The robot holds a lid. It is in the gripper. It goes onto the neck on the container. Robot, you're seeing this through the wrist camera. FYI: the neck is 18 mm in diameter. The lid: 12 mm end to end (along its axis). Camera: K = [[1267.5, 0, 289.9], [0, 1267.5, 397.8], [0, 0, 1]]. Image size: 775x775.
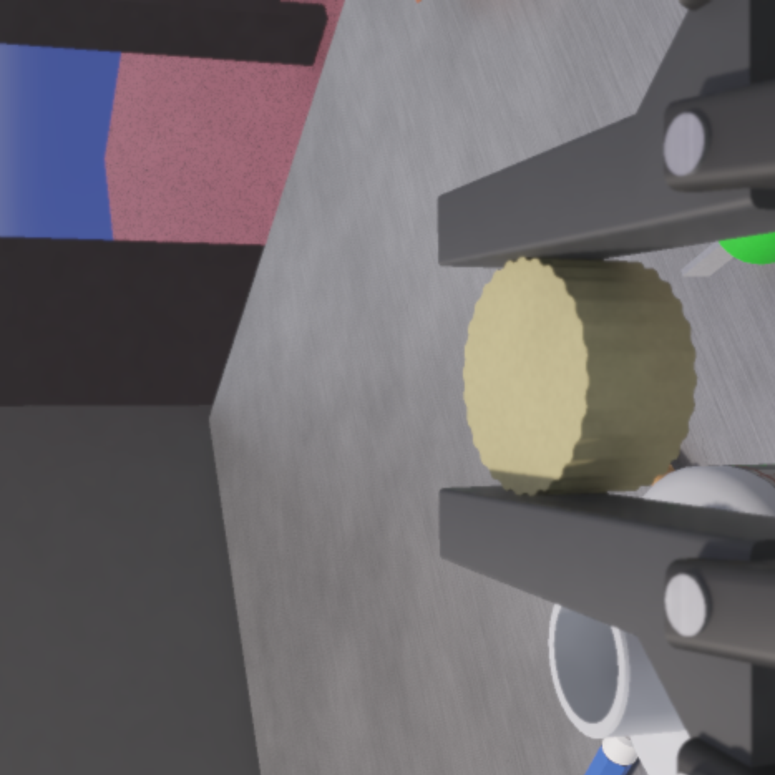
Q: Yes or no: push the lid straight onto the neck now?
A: No. Tilt the lid's back end 4° farther from the camera, pivoting on its leading end. Move the lid 30.5 mm down in the image and 13.6 mm farther from the camera. Then slide it straight on.
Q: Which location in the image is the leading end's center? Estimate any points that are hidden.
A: [622, 376]
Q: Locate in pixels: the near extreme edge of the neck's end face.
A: [626, 664]
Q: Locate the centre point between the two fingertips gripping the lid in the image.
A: [492, 376]
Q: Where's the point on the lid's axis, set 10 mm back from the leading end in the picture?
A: [540, 376]
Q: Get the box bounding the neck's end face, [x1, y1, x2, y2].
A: [547, 577, 626, 738]
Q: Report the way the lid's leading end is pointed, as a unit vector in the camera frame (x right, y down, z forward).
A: [0.94, -0.01, 0.35]
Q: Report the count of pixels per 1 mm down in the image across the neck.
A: 8.9
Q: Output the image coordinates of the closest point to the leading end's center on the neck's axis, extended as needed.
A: [575, 657]
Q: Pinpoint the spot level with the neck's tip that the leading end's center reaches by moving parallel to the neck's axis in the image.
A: [631, 376]
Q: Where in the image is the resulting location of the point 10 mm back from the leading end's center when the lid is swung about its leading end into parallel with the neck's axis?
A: [536, 376]
